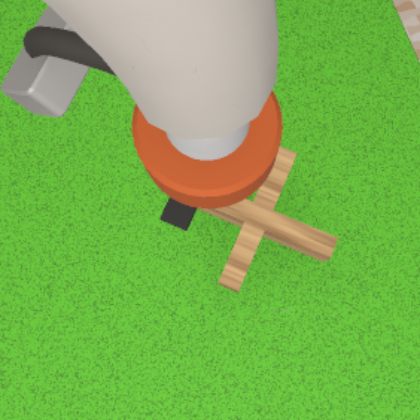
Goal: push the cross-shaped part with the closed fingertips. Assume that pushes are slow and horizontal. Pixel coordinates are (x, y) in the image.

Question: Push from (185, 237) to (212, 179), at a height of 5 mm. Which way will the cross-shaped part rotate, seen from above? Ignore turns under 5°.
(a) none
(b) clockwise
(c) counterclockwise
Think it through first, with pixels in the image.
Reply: In the image, it goes mostly up.
The center of mass is at (257, 219).
The push's line passes left of the center of mass.
Pushing up, left of the center of mass, turns it clockwise.
Answer: b
